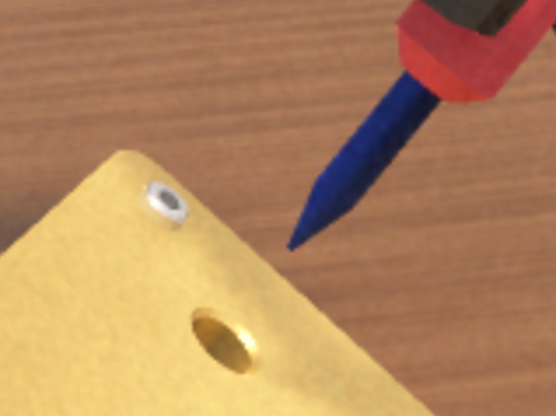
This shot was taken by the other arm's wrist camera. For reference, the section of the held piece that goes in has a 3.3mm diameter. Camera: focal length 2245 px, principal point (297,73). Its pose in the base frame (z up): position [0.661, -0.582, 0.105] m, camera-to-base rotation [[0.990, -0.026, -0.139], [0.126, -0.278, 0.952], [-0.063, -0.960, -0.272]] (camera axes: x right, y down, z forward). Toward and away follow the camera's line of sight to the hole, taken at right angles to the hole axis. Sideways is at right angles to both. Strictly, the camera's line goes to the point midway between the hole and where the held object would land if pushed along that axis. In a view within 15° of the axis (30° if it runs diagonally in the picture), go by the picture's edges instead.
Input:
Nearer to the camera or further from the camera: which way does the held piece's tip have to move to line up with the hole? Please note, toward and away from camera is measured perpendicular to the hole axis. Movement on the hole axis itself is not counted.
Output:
further
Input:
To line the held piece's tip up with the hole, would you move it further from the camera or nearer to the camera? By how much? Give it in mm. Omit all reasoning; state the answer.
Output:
further, 2.1 mm
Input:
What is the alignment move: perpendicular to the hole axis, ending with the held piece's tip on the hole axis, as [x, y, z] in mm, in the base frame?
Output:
[1.2, 1.9, -0.9]
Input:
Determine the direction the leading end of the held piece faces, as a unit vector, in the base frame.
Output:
[-0.65, -0.19, -0.73]
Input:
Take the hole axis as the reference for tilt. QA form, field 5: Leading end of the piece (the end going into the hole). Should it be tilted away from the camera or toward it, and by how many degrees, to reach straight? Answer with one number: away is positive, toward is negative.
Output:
16.6°
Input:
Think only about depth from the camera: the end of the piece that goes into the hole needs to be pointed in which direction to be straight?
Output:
Away from the camera
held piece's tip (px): (289,249)
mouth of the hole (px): (225,340)
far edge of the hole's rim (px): (238,327)
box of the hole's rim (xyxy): [196, 312, 255, 369]
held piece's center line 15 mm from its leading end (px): (425,83)
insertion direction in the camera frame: [-0.61, 0.69, 0.39]
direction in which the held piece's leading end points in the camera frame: [-0.63, 0.77, 0.11]
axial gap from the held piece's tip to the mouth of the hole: 9.9 mm
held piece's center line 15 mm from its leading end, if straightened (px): (426,102)
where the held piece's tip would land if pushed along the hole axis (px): (204,340)
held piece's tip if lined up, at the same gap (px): (310,250)
